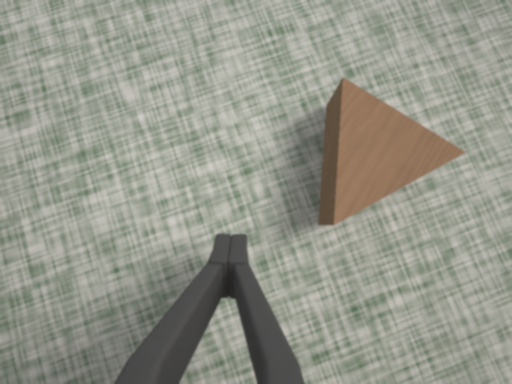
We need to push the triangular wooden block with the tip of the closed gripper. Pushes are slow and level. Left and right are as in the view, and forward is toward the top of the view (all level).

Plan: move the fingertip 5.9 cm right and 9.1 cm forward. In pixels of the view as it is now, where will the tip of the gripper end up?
(354, 61)

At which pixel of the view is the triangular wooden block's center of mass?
(367, 158)

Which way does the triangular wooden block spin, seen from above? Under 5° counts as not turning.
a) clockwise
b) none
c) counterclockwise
a

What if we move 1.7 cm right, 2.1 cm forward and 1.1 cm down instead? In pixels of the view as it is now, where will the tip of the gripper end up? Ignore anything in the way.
(268, 206)

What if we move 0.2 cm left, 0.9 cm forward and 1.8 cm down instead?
(231, 230)
